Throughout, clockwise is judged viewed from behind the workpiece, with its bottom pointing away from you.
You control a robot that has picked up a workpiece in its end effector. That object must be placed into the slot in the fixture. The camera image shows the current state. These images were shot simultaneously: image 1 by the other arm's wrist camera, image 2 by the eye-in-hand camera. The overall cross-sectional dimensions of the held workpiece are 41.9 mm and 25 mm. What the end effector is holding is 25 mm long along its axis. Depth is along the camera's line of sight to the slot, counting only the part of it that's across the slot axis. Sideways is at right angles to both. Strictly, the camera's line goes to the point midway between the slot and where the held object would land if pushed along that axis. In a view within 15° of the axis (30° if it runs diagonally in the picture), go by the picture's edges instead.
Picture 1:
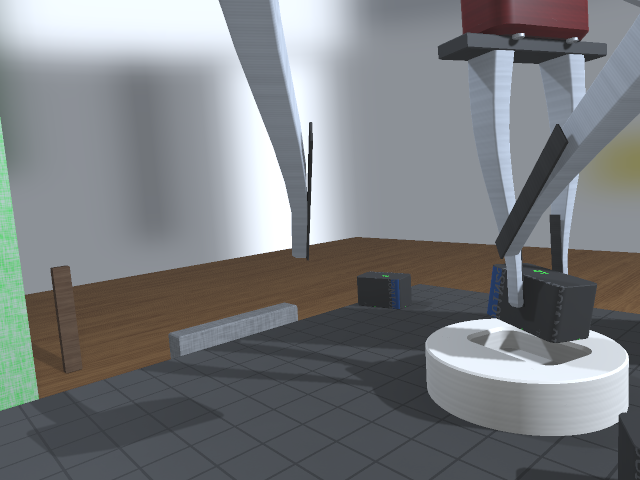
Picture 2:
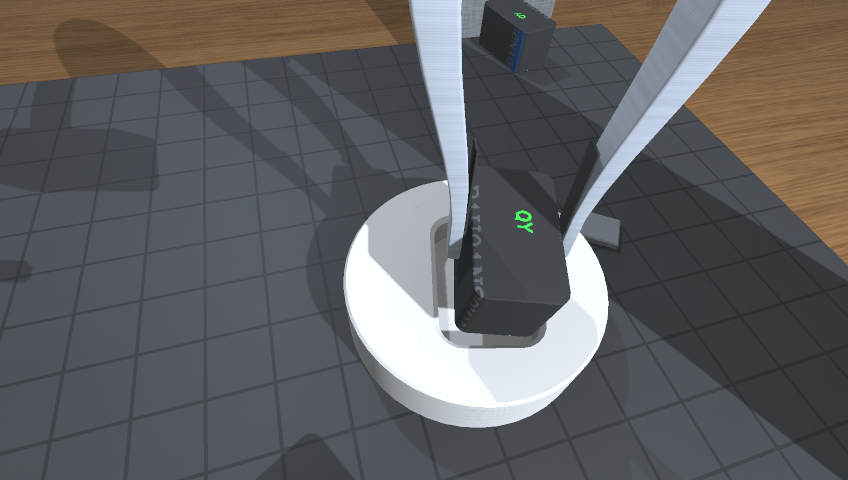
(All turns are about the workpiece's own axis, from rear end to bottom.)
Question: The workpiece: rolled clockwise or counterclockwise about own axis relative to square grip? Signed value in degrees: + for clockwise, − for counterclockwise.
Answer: 3.0
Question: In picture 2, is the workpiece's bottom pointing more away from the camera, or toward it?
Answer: Away
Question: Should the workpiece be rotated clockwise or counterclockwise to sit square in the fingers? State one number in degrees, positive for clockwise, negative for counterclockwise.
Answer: -3.0
